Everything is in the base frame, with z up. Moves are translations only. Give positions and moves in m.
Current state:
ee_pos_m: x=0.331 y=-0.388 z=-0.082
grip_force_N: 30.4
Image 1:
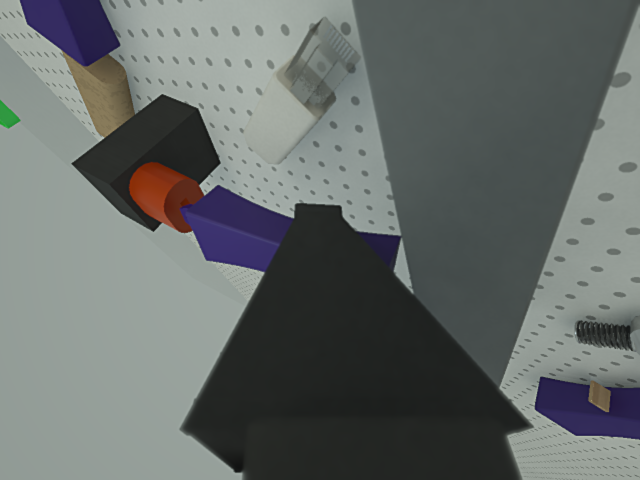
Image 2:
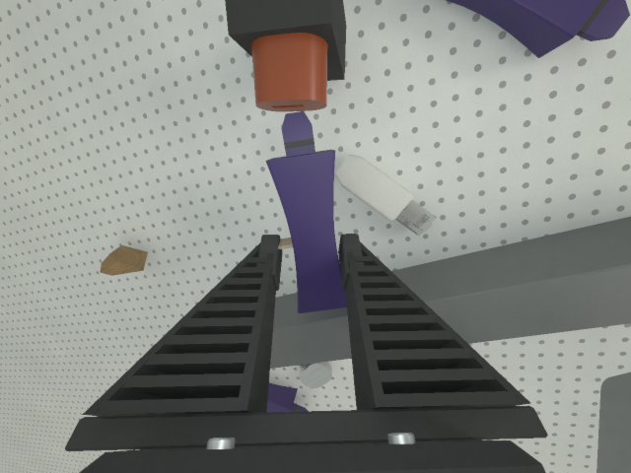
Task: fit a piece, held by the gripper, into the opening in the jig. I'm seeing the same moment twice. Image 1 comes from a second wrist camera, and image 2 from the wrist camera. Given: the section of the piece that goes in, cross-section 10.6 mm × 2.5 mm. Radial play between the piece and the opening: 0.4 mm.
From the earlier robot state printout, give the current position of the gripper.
x=0.331 y=-0.388 z=-0.082
